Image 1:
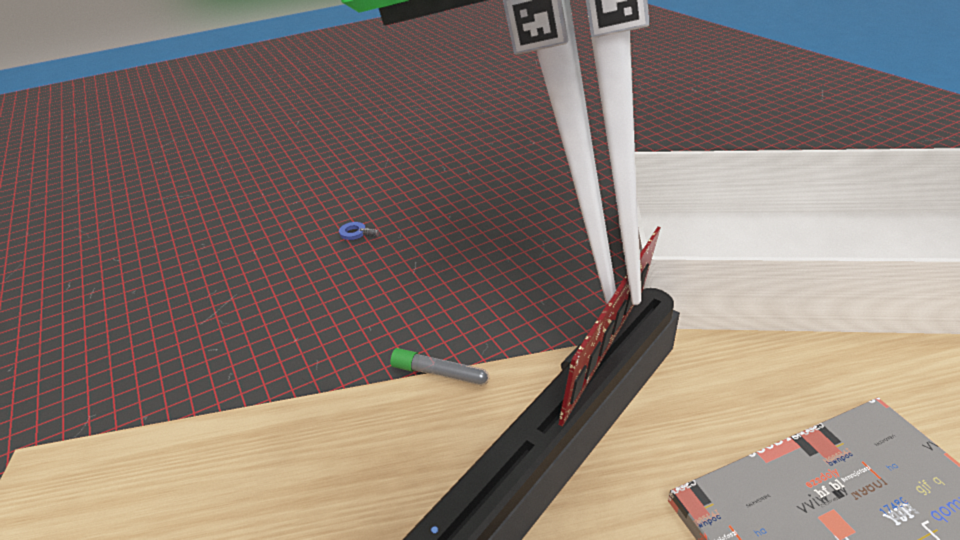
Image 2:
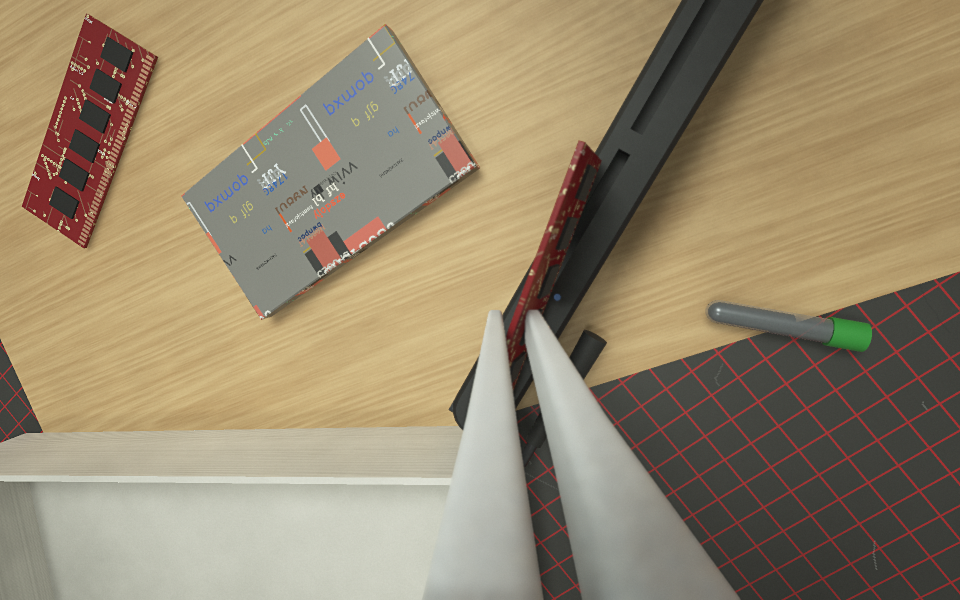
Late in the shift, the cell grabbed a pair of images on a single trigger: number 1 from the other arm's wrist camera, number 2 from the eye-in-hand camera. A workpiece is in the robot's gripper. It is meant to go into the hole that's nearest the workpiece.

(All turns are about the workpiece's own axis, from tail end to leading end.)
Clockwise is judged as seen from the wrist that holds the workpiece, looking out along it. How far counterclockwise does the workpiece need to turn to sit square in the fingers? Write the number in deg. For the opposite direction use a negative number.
20
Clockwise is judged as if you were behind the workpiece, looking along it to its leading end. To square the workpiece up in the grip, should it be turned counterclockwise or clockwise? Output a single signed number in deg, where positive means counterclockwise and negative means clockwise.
20
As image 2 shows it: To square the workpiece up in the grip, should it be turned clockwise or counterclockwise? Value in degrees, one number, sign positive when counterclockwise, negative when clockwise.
20
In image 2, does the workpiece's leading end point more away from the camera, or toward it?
away
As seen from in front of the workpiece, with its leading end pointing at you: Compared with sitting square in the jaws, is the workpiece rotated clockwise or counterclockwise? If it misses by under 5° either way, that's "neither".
counterclockwise
